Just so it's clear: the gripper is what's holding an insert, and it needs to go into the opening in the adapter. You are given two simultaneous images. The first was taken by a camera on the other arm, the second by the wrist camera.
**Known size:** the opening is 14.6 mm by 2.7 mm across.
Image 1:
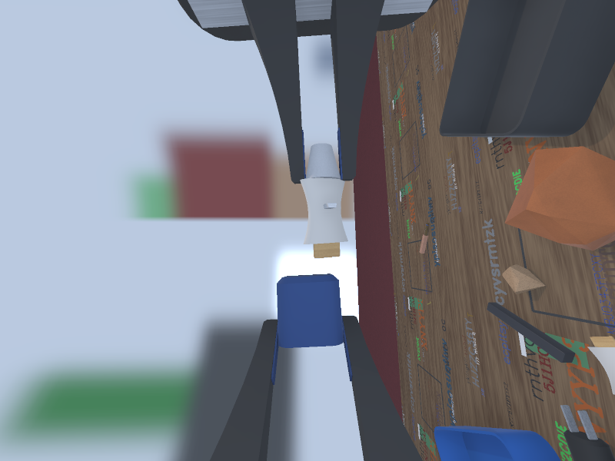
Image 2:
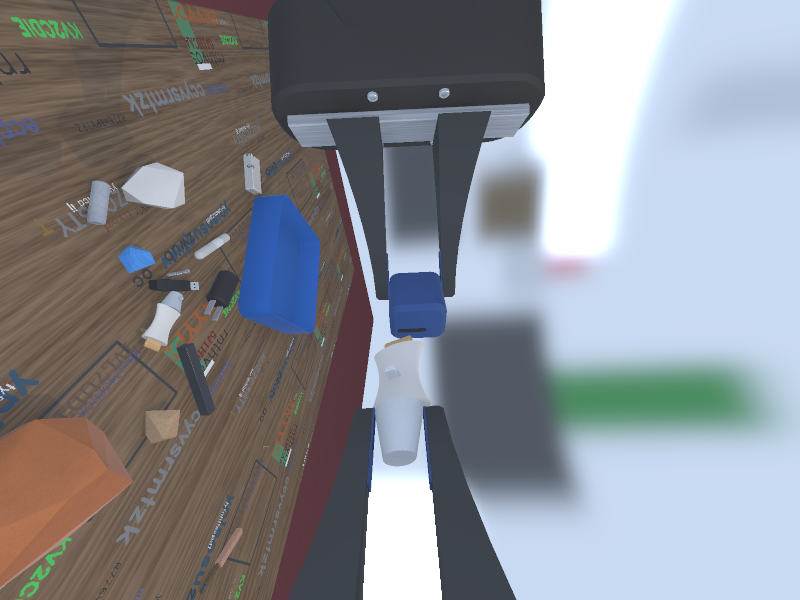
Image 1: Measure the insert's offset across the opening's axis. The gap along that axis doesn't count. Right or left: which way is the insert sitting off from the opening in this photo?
right
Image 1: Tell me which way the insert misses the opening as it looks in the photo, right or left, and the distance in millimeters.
Right, 7.0 millimeters
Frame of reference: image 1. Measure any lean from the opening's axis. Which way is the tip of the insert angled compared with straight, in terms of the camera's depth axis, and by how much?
Away from the camera, 8°
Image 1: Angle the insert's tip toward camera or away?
toward
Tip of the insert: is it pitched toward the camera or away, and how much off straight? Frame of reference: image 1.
Away, 8°
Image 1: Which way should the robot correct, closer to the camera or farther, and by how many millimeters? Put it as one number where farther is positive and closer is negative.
+1.7 mm
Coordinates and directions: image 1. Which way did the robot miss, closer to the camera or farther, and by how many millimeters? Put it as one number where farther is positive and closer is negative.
-1.7 mm
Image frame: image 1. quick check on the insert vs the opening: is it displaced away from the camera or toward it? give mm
toward the camera, 1.7 mm
